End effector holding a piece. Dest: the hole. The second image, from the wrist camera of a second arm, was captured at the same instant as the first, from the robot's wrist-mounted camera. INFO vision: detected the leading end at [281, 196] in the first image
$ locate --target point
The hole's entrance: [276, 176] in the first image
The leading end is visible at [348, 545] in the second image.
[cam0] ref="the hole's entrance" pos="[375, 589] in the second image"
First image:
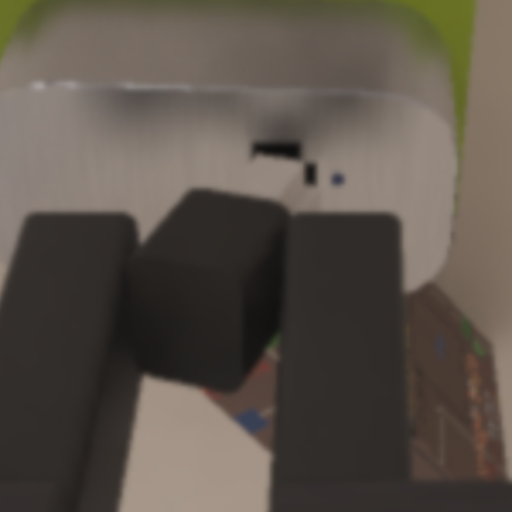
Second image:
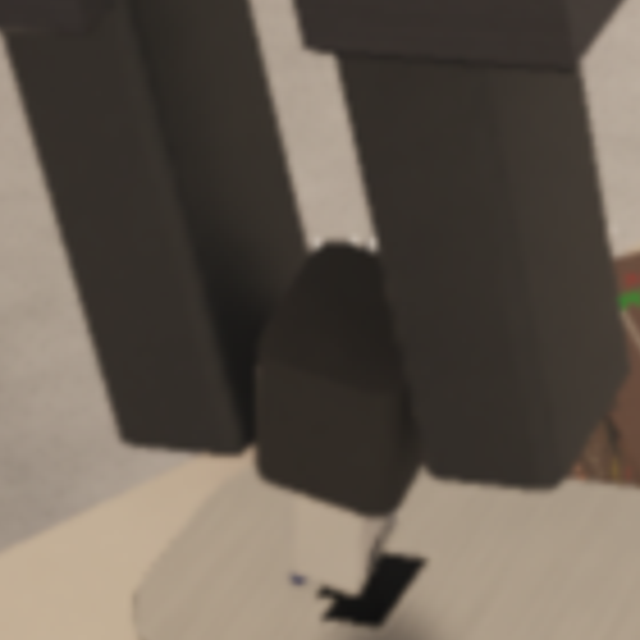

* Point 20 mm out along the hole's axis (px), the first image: [268, 269]
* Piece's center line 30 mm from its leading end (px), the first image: [192, 315]
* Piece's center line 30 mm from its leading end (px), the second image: [358, 333]
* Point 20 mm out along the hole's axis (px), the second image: [336, 424]
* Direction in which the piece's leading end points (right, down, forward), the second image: [-0.17, 0.58, 0.80]
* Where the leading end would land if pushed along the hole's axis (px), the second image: [360, 596]
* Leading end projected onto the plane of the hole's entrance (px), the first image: [283, 168]
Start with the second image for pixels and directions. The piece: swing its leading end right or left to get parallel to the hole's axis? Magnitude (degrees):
Right, 11°
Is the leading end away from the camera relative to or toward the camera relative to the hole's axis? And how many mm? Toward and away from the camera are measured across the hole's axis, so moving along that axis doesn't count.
Toward, 1 mm
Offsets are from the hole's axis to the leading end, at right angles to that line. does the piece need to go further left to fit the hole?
no
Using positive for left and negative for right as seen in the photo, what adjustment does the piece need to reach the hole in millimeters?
-2 mm
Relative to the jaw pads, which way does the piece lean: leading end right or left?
Left
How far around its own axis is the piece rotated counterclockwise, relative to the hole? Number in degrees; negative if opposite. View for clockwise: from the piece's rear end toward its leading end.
2
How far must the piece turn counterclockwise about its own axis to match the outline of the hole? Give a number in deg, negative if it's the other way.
-2
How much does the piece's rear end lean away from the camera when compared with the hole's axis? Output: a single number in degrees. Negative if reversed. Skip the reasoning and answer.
-16
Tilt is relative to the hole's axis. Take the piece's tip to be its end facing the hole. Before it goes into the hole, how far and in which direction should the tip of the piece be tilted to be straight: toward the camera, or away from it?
16° toward the camera
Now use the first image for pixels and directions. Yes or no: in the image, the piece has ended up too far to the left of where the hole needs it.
No
